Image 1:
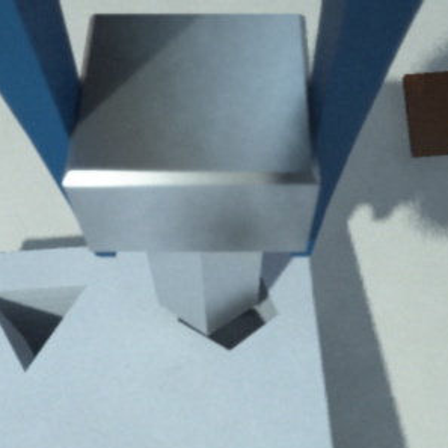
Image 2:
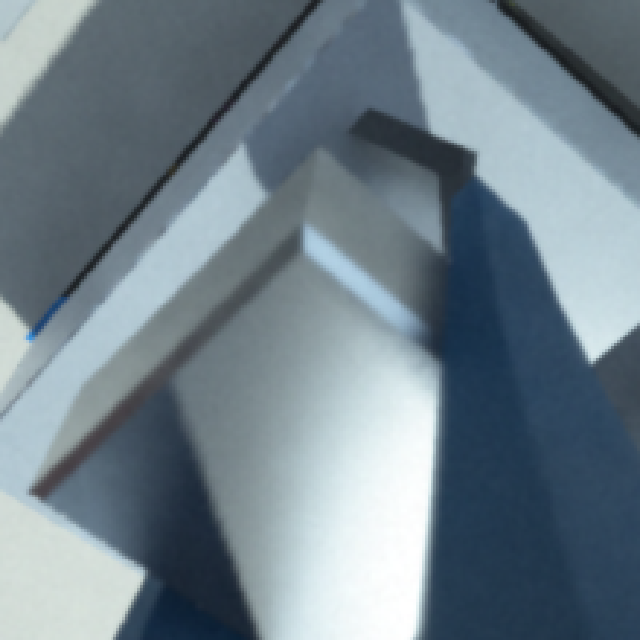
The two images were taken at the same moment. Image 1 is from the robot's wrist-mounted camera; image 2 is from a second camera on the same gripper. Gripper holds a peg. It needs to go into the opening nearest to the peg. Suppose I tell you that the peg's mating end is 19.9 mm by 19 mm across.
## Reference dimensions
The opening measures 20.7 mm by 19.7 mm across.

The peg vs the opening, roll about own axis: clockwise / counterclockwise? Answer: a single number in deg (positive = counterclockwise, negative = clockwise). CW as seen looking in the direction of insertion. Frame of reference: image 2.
-3
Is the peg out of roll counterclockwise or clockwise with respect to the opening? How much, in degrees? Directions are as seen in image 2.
3 degrees clockwise
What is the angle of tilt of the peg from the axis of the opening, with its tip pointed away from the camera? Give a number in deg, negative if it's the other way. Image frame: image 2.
+2
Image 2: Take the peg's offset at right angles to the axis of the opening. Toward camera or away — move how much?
1.8 mm toward the camera.
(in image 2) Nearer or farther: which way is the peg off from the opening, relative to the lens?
Farther
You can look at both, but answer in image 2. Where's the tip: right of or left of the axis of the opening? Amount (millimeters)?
4.0 mm left
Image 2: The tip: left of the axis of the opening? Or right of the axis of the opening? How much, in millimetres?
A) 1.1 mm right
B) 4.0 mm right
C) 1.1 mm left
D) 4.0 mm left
D
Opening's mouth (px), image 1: [227, 303]
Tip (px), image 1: [208, 290]
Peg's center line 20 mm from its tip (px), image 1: [203, 228]
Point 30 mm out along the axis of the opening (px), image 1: [217, 206]
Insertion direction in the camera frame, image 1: [0.05, 0.40, 0.92]
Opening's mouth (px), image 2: [391, 197]
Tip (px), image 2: [353, 214]
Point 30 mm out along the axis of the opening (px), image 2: [376, 349]
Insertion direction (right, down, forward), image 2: [0.03, -0.49, 0.87]
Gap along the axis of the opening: 1.8 mm
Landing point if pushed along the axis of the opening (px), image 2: [354, 207]
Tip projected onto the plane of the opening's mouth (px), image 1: [208, 294]
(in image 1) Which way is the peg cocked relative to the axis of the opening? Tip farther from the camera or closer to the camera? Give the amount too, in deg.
0 degrees
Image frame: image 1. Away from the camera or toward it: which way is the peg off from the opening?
away
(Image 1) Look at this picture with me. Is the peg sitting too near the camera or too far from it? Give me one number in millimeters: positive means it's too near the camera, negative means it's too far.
-2.5 mm
